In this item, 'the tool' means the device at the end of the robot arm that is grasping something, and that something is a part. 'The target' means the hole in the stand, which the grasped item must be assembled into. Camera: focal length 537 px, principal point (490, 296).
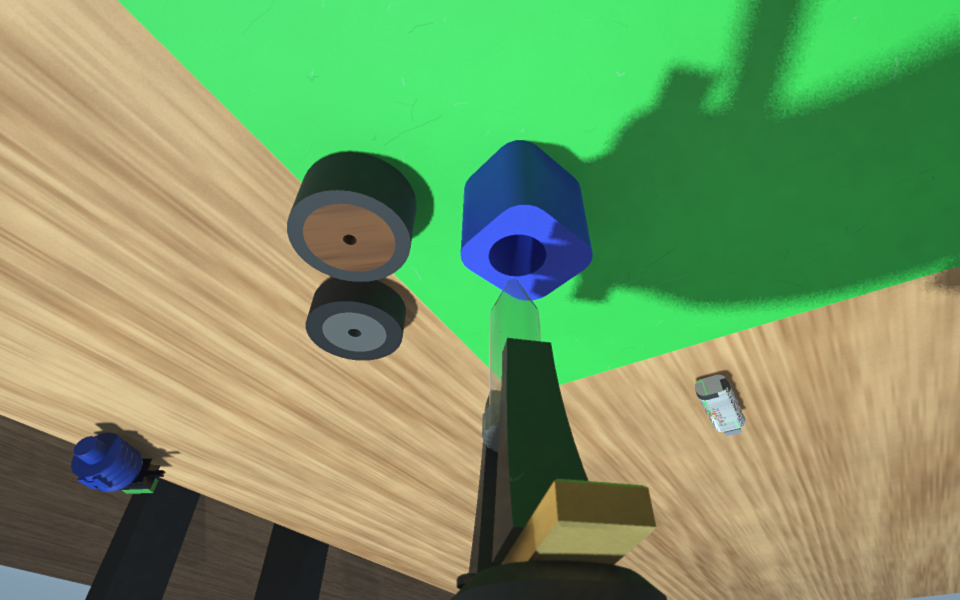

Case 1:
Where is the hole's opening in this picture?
(517, 256)

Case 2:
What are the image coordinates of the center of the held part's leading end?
(513, 282)

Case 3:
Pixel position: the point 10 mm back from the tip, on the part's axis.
(514, 308)

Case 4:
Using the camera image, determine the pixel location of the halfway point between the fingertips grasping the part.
(515, 373)

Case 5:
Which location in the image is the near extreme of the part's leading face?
(512, 278)

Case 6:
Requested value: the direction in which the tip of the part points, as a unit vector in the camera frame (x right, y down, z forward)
[0.00, -0.74, 0.67]

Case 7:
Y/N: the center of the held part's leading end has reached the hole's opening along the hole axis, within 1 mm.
no

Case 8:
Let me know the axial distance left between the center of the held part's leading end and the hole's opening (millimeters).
11

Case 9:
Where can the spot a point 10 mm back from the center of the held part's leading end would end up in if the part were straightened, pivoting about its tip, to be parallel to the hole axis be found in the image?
(514, 308)

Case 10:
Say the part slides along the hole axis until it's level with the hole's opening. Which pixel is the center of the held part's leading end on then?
(512, 255)

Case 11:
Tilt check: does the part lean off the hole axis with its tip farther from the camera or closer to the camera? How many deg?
0°

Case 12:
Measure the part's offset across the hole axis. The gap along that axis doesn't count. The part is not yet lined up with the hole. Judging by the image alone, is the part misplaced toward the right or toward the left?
Toward the left

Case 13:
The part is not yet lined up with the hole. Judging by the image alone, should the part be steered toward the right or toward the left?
Toward the right
